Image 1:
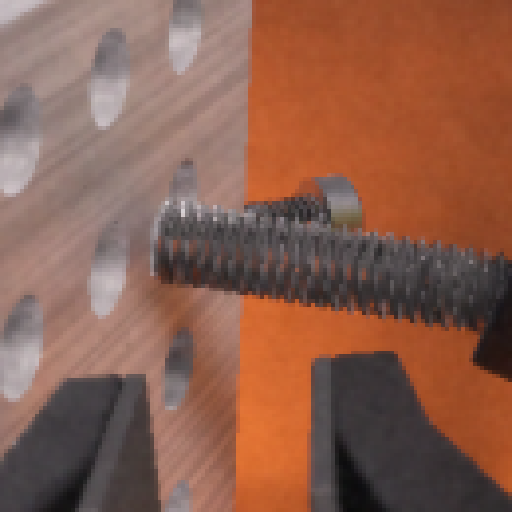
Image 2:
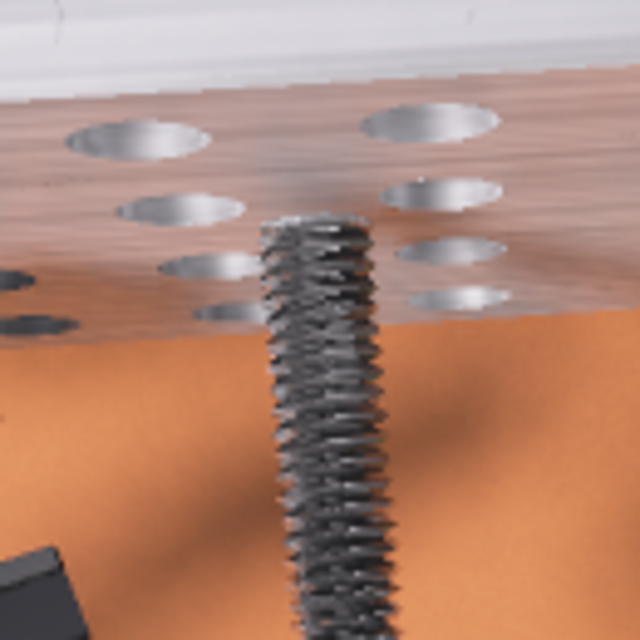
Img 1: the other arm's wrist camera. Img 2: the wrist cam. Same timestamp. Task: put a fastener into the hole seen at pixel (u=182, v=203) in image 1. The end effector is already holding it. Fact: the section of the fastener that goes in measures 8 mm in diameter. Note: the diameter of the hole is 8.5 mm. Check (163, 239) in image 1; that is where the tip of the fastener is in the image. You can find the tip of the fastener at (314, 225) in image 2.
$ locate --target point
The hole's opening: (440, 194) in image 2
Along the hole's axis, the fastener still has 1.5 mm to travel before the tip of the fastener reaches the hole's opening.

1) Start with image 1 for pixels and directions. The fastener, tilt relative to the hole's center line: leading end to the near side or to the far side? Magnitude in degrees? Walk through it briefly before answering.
If it were straight, the fastener would be seen about 70° from end-on
It's seen about 71° from end-on
Its tail end leans 71 - 70 = 1° to the far side, so its leading end points to the near side
Answer: Near side, 1 deg
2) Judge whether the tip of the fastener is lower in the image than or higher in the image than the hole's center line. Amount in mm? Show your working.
Leading end at (163, 239), hole at (182, 203)
Gap along the axis ≈ 1.5 mm
Pushed straight in, it lands at (147, 236)
Its miss has a component of 38.4 px toward the bottom of the picture
Scale that way ≈ 10.68 px/mm
Offset = 38.4 / 10.68 = 3.6 mm
Answer: Lower, 3.6 mm
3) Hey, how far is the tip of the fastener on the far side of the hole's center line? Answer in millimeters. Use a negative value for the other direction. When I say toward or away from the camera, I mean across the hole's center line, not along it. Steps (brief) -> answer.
Image 1: leading end at (163, 239), hole at (182, 203)
Image 2: leading end at (314, 225), hole at (440, 194)
Let g be the gap along the axis, d the offset away from image 1's camera, and s the offset downward in image 1
s ≈ 3.6 mm
In image 1 it looks -1.2 mm out along the axis: 0.94 g + 0.33 d = -1.2
In image 2 it looks -8.7 mm across the axis (right is positive): 0.93 d - 0.37 s = -8.7
Solving: g = 1.5 mm, d = -7.9 mm
Answer: -7.9
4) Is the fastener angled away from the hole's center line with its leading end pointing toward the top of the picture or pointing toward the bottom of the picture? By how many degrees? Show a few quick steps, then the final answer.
Leading end at (163, 239)
30 mm back along its center line: (481, 292)
If it were straight, that would be at (480, 293)
The difference has a component of 0.6 px toward the top of the picture
At about 11.22 px/mm, that's 0.6 / 11.22 = 0.1 mm
Its tail end leans asin(0.1 / 30) = 0° that way
Answer: 0 deg
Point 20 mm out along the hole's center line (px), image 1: (383, 237)
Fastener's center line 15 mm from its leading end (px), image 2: (332, 445)
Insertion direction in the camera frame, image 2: [-0.08, -1.00, 0.05]
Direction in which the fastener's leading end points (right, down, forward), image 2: [-0.09, -0.99, 0.05]
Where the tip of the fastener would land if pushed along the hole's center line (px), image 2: (312, 203)
